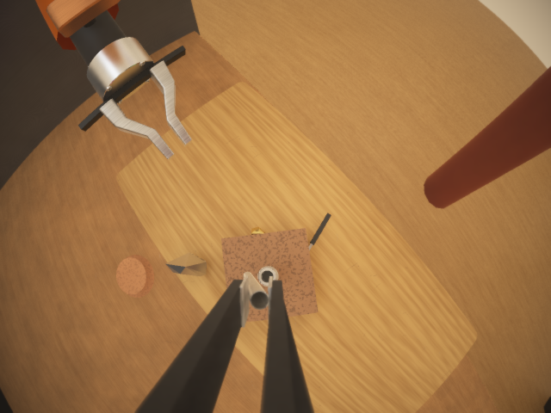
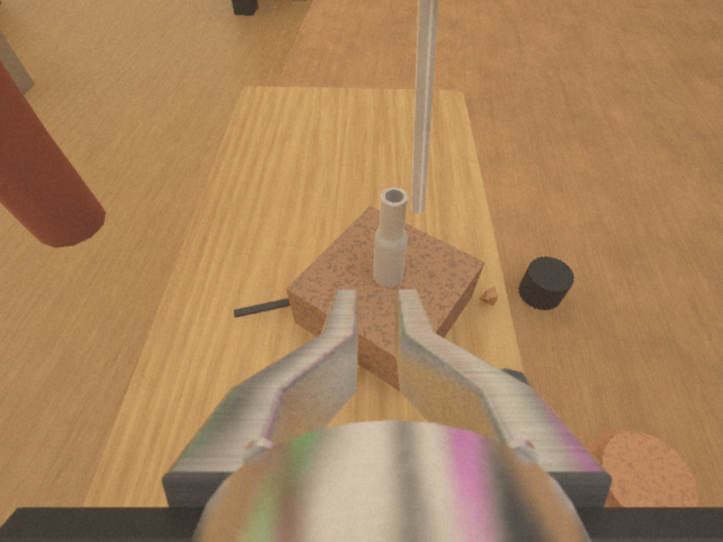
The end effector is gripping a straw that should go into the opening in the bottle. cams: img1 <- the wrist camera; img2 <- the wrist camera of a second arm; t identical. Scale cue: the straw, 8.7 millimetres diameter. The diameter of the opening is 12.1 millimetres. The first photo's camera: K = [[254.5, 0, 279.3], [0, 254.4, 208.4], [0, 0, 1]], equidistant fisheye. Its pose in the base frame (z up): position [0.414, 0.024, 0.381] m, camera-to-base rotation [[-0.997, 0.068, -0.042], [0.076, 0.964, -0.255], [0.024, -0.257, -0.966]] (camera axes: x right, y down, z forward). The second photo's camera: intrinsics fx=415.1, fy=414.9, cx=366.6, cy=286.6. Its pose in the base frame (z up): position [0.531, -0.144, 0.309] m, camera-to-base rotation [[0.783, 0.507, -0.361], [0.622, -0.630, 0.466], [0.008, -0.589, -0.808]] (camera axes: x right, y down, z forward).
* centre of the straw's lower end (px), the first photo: [247, 276]
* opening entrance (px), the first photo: [267, 276]
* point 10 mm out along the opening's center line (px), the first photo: [267, 276]
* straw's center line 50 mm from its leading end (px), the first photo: [250, 281]
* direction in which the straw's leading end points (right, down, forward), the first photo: [-0.16, 0.18, 0.97]
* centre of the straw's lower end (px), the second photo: [417, 209]
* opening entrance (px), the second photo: [394, 196]
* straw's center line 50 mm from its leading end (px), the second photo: [421, 129]
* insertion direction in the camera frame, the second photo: [-0.01, 0.59, 0.81]
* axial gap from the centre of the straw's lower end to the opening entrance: 1 mm
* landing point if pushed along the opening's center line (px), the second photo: [417, 210]
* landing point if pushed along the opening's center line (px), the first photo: [247, 276]
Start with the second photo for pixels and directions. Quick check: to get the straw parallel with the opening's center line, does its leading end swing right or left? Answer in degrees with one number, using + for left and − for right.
4
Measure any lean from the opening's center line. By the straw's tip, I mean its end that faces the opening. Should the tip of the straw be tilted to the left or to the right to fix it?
The tip should be tilted to the left.
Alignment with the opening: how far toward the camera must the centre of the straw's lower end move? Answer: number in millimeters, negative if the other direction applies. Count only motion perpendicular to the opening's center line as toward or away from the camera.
-11
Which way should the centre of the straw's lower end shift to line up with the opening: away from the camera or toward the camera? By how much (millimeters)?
away, 11 mm
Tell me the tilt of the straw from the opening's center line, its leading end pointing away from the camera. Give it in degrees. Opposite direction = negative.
-8
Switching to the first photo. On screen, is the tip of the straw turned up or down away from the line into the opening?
up
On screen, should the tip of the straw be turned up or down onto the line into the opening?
down
